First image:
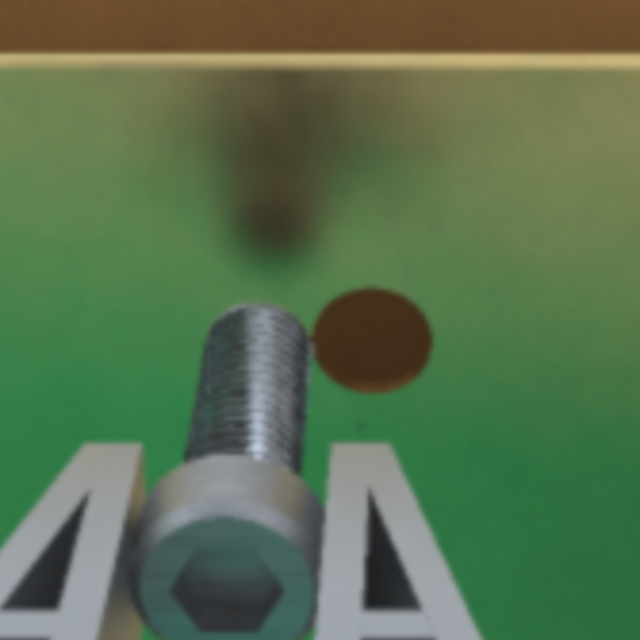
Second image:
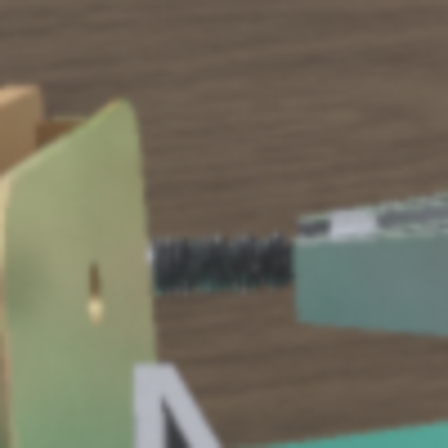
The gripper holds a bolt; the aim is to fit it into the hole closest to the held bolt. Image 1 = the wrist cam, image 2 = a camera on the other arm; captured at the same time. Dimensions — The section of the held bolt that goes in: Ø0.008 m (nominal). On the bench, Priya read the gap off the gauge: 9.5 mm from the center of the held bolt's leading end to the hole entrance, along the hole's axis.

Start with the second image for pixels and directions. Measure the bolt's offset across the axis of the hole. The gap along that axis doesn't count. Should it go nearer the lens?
No

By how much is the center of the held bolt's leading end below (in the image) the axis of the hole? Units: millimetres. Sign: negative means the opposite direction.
-3.3

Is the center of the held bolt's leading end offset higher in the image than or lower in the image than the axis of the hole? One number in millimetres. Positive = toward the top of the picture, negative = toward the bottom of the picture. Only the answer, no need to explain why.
3.3

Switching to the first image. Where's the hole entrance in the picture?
[371, 341]

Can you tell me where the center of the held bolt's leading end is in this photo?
[258, 347]

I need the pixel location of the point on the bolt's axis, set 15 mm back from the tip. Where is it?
[243, 459]

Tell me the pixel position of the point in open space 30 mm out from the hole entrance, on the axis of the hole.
[360, 569]

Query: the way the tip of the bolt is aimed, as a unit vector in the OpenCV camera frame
[0.00, -0.46, 0.89]

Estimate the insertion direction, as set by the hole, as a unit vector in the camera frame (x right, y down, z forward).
[0.00, -0.46, 0.89]

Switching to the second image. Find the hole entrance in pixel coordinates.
[95, 294]

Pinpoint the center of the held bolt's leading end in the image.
[152, 267]

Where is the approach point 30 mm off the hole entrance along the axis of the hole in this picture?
[310, 284]

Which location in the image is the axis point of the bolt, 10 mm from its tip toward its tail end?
[227, 264]

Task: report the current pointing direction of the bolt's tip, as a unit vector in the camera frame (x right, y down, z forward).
[-0.99, 0.05, 0.16]

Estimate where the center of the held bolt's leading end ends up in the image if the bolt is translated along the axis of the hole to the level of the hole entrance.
[82, 270]

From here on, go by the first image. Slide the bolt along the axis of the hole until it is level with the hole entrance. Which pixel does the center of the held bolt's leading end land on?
[266, 284]
